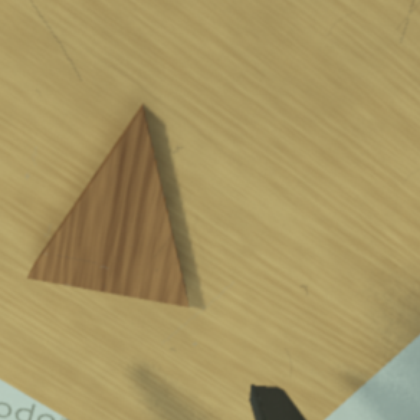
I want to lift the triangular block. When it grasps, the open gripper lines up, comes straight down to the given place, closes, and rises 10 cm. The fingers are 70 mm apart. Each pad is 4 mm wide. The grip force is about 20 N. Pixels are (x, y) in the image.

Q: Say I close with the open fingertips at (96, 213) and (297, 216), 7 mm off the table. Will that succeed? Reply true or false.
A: false
